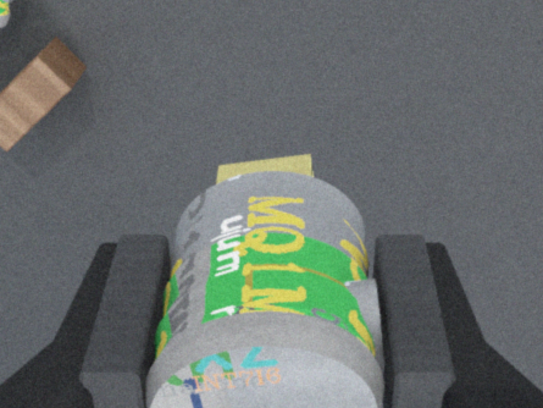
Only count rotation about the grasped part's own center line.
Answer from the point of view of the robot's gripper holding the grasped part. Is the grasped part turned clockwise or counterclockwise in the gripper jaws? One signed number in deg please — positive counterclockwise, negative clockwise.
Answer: 8
